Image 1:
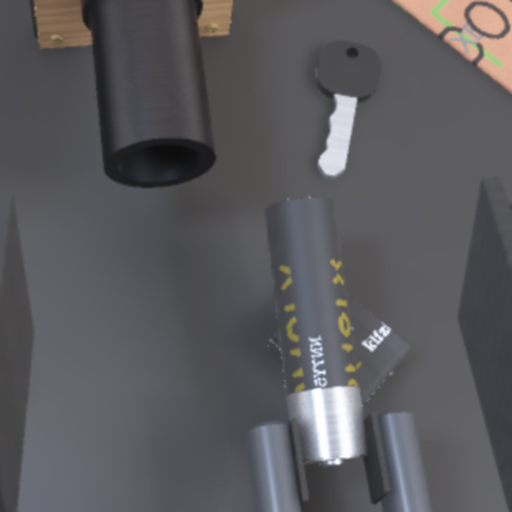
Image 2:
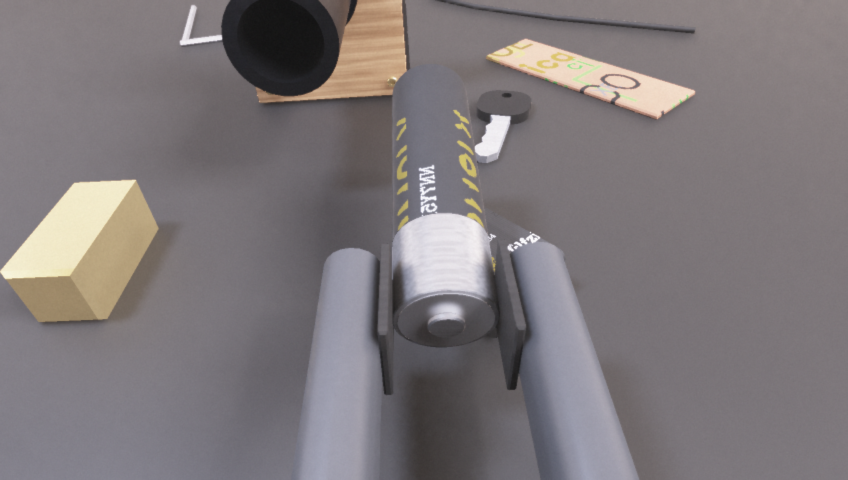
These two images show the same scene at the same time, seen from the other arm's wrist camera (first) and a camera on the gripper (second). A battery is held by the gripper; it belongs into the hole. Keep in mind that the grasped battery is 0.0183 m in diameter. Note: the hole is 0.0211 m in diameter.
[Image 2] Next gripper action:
Swing the battery's rear end 2° to the left and 9° nearer to the camera, pivoting on its tip. Move the battery 37.5 mm to the left and 2.0 mm nearer to the camera. Then push it straight in.

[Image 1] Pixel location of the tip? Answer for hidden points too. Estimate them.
(298, 205)

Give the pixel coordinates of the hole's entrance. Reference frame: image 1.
(160, 163)

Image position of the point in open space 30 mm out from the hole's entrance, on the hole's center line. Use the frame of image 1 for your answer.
(172, 275)

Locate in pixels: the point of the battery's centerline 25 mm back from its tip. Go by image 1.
(311, 300)

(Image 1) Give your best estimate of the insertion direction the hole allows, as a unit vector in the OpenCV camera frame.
[-0.12, -0.90, 0.41]

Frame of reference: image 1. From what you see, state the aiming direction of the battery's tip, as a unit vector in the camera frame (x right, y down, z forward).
[-0.10, -0.96, 0.26]

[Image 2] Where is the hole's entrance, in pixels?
(281, 42)

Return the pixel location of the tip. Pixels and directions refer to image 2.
(429, 96)

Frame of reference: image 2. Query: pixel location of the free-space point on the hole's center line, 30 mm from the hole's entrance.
(256, 96)

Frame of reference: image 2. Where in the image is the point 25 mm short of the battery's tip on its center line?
(434, 164)

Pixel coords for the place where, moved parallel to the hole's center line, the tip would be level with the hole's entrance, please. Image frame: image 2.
(427, 80)

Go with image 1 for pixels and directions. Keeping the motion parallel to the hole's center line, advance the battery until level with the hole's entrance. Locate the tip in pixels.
(293, 172)
